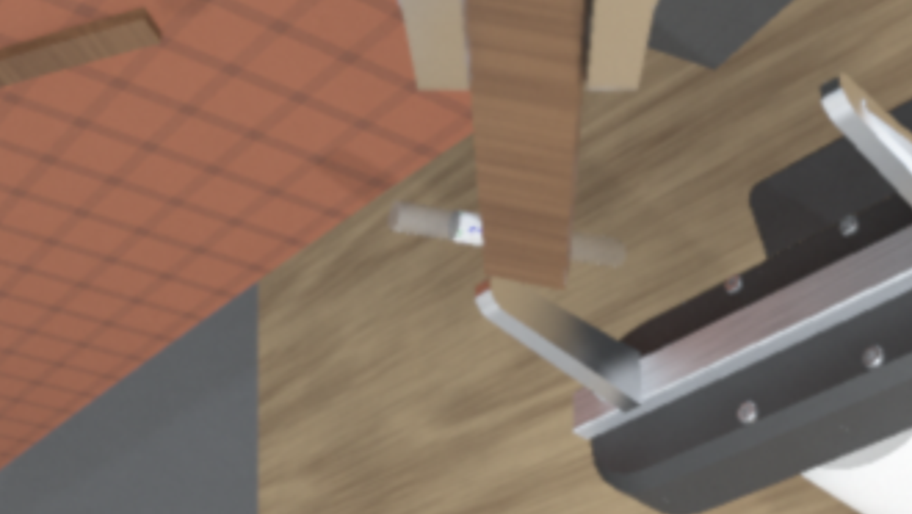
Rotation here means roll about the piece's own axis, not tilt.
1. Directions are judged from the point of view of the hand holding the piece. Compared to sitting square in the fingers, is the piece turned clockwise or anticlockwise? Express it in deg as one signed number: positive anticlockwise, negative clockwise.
-12
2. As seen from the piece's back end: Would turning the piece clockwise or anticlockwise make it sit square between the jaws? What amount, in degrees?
anticlockwise, 12°
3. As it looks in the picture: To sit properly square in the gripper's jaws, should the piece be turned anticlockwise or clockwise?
anticlockwise
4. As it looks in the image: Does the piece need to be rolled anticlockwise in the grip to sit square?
yes
